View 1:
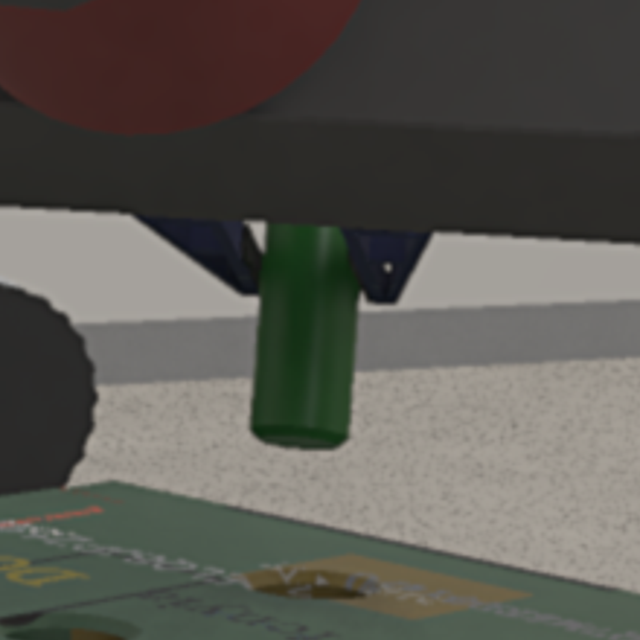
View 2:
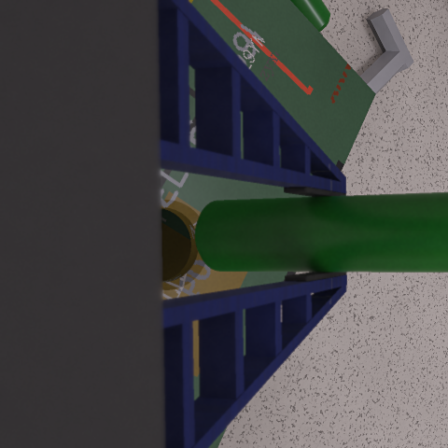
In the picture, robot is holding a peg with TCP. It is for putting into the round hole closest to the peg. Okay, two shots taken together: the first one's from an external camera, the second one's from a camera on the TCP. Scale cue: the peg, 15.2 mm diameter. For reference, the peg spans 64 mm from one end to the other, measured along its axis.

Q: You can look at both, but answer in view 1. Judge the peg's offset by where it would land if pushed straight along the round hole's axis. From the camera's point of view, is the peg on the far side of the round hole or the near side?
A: The near side
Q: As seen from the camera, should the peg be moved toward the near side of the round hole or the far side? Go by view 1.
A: far
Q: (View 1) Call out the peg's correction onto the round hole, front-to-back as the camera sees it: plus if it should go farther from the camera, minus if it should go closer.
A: +1 mm
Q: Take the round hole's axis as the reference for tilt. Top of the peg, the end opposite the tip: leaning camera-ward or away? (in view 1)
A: Away
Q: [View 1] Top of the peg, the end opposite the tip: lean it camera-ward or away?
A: Camera-ward
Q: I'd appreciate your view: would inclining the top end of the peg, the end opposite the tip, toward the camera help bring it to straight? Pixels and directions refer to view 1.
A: Yes
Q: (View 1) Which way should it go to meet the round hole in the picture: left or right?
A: Right
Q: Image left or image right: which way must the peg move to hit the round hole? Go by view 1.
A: Image right
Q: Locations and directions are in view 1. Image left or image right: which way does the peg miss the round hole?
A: Image left
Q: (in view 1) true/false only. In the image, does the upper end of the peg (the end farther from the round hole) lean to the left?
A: false
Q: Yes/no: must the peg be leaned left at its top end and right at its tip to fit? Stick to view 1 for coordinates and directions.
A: yes
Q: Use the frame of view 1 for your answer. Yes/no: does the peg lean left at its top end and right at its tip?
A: no
